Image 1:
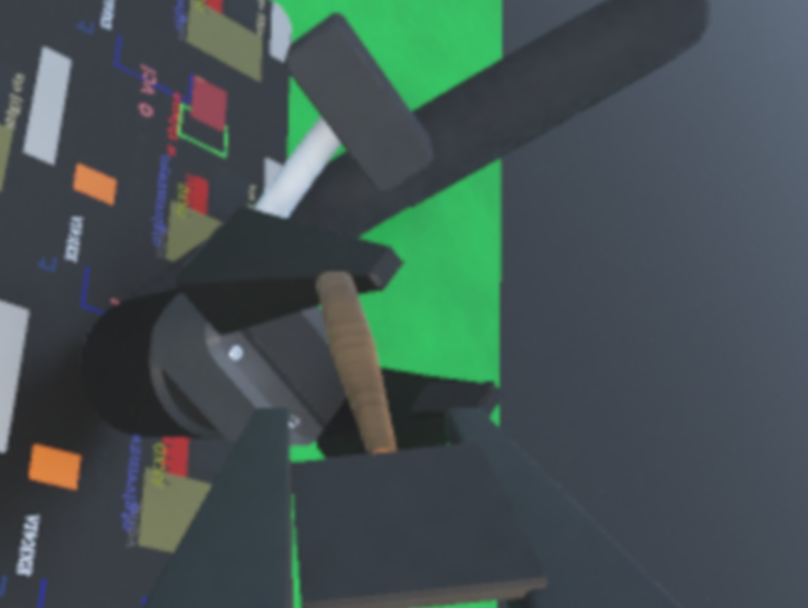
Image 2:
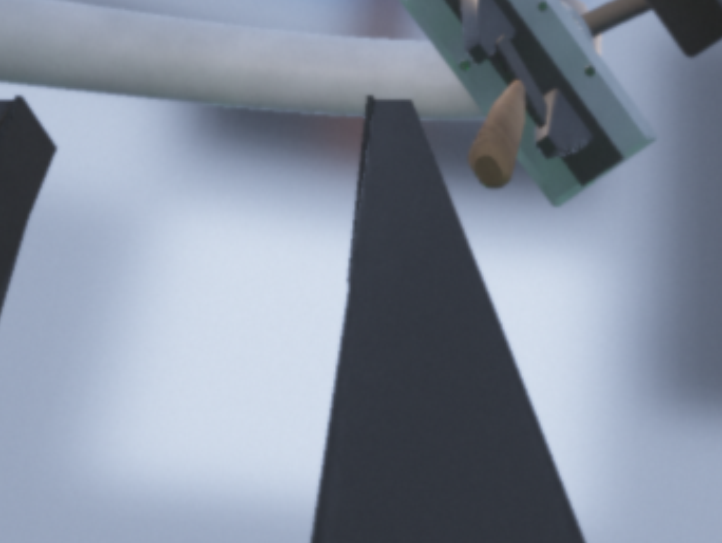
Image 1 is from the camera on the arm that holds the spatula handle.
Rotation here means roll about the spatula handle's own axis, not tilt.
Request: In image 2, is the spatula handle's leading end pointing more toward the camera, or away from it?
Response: toward
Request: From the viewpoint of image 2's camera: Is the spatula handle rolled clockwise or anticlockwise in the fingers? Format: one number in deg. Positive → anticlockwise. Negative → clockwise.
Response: -6
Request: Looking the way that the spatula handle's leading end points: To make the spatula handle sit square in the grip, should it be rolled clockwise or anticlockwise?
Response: clockwise
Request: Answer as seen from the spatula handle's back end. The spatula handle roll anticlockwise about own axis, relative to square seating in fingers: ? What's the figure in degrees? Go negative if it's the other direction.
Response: 6
